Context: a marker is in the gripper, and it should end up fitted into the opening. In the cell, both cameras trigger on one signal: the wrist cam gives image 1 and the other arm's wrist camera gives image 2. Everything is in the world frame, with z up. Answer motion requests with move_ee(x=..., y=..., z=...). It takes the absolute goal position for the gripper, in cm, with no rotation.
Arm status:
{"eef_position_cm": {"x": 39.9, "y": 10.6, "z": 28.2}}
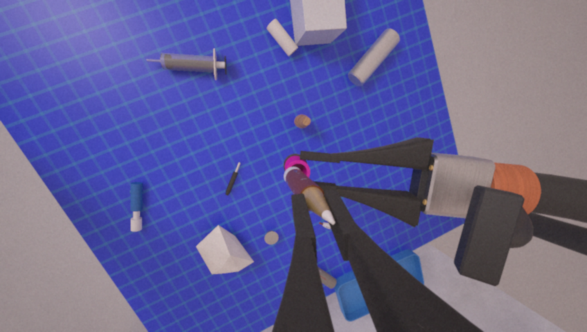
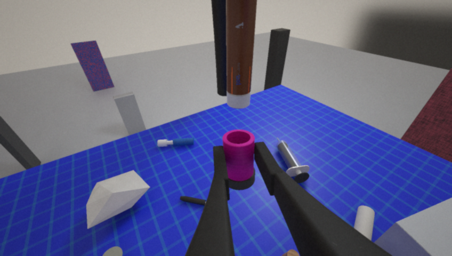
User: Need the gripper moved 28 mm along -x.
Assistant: move_ee(x=37.1, y=10.6, z=28.2)
